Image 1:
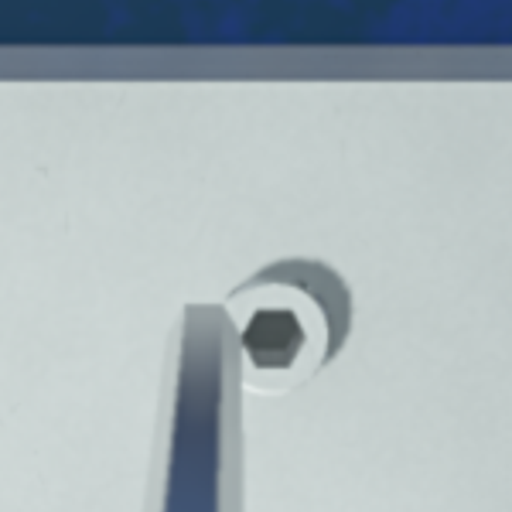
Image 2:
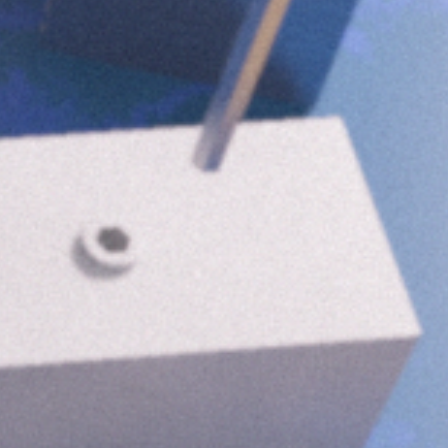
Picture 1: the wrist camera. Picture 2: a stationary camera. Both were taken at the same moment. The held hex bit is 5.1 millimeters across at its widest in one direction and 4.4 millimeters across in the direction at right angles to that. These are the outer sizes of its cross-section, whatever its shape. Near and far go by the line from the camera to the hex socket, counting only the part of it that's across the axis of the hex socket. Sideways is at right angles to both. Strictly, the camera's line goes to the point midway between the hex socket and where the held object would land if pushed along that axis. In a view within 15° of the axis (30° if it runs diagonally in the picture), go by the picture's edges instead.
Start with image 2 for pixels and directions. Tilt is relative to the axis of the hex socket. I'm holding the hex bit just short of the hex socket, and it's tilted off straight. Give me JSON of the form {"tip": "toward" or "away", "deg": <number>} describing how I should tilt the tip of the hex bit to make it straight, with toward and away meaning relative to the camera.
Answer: {"tip": "away", "deg": 2}
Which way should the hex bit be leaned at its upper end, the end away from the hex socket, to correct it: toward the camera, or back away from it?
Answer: Toward the camera
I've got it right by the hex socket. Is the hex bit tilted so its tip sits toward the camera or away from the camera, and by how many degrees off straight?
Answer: Tip toward the camera, 2°
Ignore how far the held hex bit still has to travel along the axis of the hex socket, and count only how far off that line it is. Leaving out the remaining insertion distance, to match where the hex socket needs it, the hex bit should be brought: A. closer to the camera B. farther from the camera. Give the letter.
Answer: B
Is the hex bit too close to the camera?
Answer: Yes.
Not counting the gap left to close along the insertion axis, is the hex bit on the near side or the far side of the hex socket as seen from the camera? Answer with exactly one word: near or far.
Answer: near
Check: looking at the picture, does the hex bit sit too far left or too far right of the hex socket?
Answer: Too far right
